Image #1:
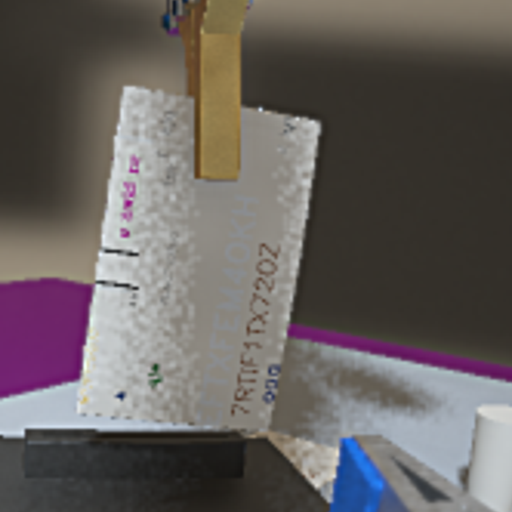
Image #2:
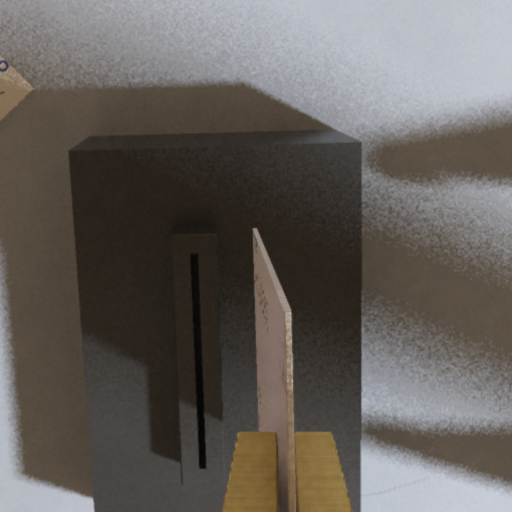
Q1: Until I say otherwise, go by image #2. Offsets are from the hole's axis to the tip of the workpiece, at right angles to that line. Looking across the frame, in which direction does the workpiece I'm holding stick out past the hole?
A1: To the right.

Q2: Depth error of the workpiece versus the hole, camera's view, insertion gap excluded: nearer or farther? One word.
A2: nearer

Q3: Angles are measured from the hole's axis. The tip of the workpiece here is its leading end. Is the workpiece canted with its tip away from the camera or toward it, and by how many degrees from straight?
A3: Tip away from the camera, 5°

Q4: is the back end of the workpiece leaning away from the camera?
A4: no

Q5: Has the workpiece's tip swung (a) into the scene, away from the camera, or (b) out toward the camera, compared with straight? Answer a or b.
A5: a
